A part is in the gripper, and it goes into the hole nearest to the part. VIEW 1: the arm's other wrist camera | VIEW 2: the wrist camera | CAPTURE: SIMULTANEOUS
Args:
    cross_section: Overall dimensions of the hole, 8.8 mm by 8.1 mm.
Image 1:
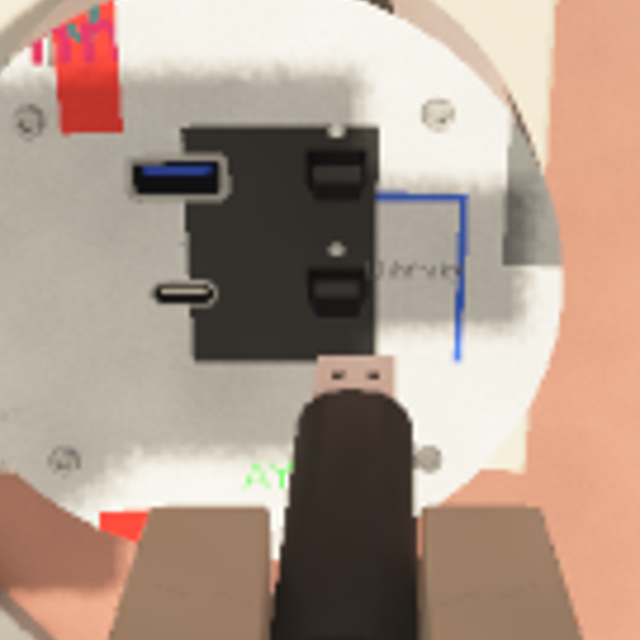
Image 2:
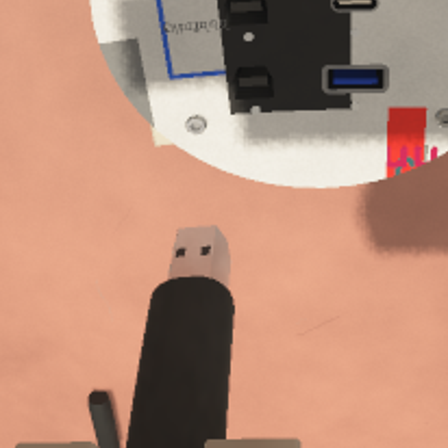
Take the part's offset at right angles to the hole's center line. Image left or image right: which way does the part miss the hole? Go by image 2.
Image left
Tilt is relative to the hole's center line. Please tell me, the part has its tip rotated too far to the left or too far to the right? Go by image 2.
Too far to the left.
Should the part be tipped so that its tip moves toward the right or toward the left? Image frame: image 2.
Its tip should move toward the right.
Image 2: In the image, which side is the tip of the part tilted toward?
Left
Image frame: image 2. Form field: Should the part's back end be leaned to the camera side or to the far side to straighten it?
The back end should be leaned 4° to the camera side.
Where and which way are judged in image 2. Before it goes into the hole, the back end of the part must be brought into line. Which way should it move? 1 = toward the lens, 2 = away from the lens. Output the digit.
1
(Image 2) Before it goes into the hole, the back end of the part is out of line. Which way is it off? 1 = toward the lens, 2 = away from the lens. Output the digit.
2
